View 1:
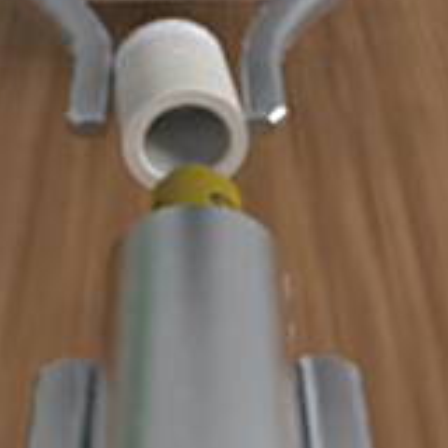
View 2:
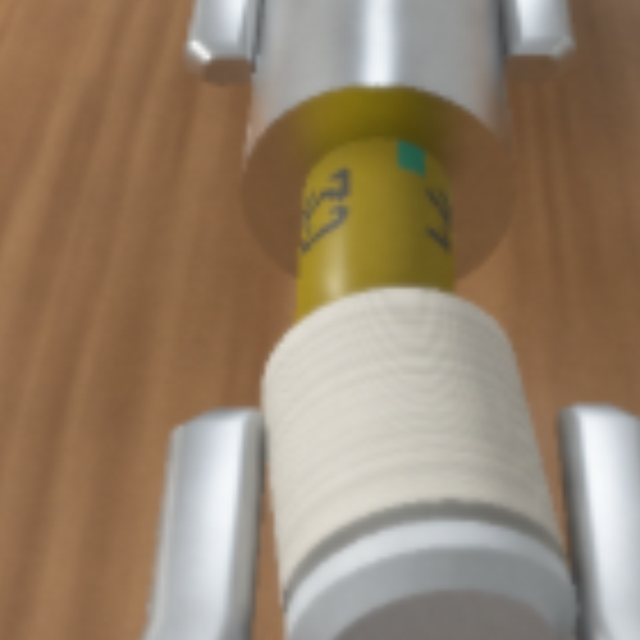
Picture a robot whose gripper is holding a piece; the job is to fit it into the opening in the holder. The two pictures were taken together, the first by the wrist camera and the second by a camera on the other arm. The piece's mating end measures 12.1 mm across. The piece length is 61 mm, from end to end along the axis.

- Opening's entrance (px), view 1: (186, 144)
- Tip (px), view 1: (194, 193)
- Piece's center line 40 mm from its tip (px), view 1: (196, 412)
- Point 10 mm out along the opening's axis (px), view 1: (195, 184)
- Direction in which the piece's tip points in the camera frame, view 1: [-0.01, -0.69, 0.72]
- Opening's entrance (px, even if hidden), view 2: (389, 385)
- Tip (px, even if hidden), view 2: (375, 345)
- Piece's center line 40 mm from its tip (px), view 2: (380, 51)
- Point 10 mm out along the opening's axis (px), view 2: (373, 291)
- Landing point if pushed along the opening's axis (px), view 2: (388, 417)
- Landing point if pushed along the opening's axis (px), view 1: (187, 162)
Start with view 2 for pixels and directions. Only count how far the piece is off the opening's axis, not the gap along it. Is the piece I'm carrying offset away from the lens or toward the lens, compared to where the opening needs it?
It's offset away from the lens.
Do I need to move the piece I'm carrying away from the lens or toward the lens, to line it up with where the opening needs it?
I need to move it toward the lens.
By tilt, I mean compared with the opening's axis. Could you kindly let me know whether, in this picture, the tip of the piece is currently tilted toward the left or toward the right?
The tip is tilted toward the left.
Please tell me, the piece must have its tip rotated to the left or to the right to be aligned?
To the right.
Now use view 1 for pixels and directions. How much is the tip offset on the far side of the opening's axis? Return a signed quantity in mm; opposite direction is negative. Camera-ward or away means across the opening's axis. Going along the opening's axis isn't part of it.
3.2
